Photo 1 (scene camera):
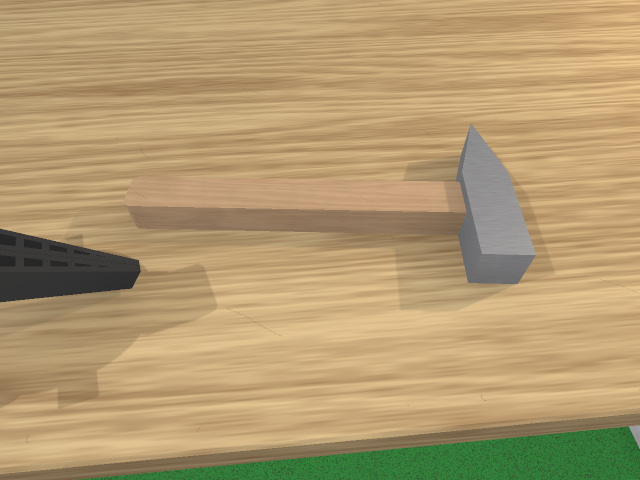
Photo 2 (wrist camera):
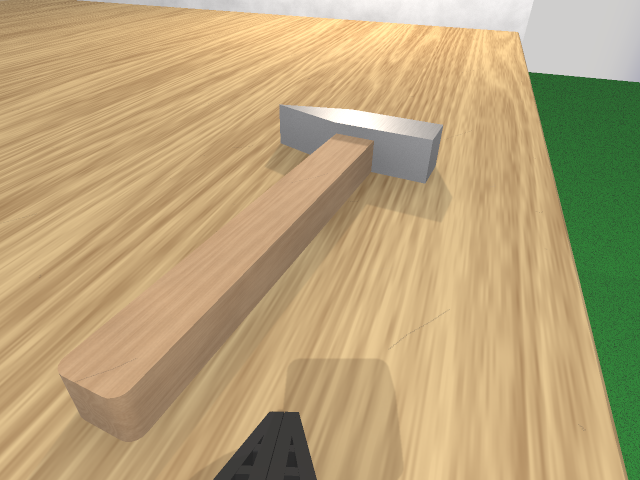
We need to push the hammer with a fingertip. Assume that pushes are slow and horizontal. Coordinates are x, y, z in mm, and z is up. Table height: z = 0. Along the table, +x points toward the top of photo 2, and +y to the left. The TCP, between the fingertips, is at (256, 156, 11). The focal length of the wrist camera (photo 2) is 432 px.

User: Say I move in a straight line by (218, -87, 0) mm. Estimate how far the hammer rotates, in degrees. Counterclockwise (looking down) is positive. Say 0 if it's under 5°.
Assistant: 33
